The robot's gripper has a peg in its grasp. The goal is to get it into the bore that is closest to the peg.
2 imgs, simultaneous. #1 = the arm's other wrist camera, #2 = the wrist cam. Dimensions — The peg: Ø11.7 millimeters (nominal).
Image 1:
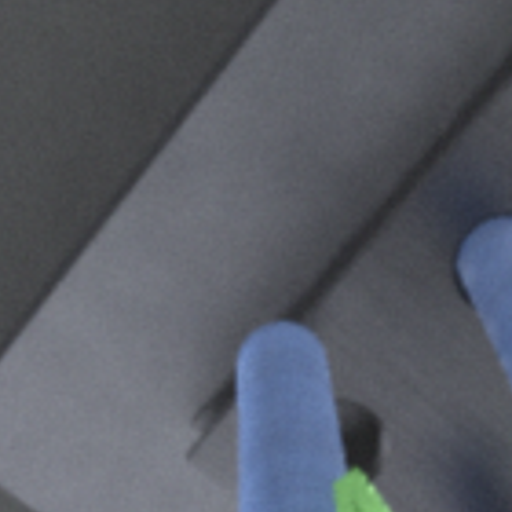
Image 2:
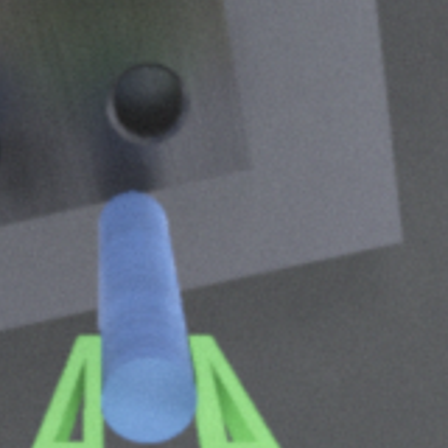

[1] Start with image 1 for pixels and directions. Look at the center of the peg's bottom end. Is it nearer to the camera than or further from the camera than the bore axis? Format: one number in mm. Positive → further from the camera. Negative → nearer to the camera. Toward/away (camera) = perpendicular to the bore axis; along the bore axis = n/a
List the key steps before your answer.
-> Image 1: tip at [282, 364], bore at [339, 446]
Image 2: tip at [132, 224], bore at [148, 104]
Let g be the gap along the axis, d the offset away from image 1's camera, and s the offset to the right in image 1
s ≈ -7.0 mm
In image 1 it looks -11.7 mm out along the axis: 0.37 g + 0.93 d + 0.04 s = -11.7
In image 2 it looks 19.2 mm out along the axis: 0.26 g - 0.69 d - 0.68 s = 19.2
Solving: g = 11.2 mm, d = -16.7 mm
Answer: -16.7
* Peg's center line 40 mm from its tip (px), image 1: [293, 487]
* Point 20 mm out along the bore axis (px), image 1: [346, 502]
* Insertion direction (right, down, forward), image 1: [0.01, -0.44, 0.90]
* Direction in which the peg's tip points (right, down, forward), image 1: [-0.01, -0.45, 0.89]
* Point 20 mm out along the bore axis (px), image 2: [155, 137]
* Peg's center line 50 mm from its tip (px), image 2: [144, 349]
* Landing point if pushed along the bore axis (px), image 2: [130, 202]
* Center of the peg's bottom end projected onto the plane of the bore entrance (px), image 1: [281, 339]
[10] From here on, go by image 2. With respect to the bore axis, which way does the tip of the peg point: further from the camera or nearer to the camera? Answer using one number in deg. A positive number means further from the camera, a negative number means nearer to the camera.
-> 1
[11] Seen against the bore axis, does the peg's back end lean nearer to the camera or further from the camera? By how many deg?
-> Nearer, 1°
